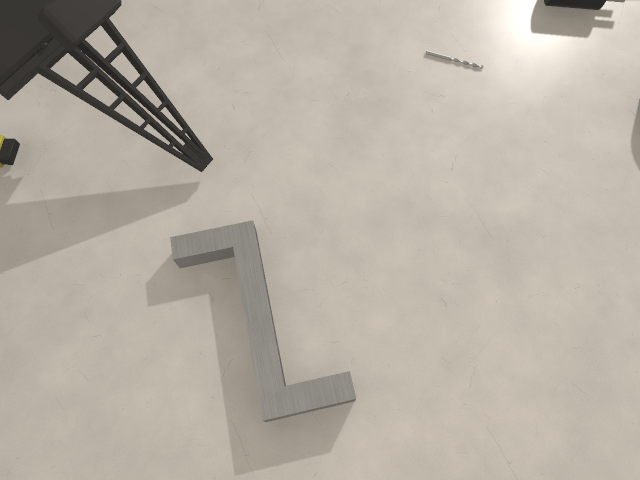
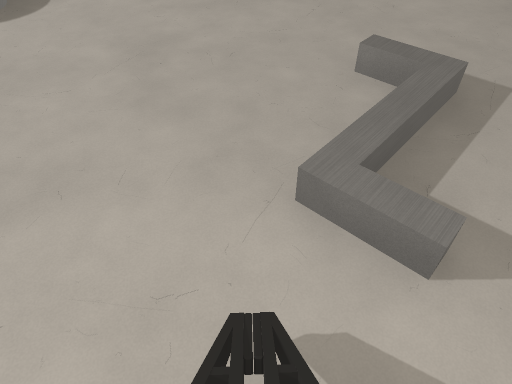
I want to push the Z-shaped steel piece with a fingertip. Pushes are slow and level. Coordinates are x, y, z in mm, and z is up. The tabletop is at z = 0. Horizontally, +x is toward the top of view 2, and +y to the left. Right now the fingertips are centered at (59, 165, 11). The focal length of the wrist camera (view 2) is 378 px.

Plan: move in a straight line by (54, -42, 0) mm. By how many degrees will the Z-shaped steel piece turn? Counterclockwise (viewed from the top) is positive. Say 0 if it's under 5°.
0
